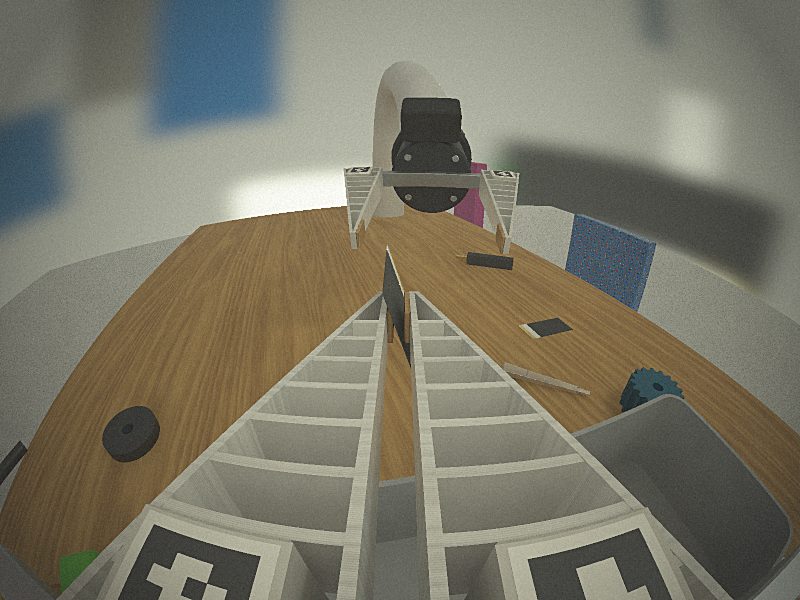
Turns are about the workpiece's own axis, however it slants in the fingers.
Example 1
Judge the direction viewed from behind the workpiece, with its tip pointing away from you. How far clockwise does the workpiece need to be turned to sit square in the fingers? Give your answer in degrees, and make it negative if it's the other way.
18

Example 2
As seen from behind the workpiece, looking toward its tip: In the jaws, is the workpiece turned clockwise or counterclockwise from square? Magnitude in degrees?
18° counterclockwise

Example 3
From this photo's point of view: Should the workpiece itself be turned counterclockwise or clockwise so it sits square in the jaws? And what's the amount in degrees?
18° clockwise

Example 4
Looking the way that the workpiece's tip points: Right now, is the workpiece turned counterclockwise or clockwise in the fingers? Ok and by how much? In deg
18° counterclockwise
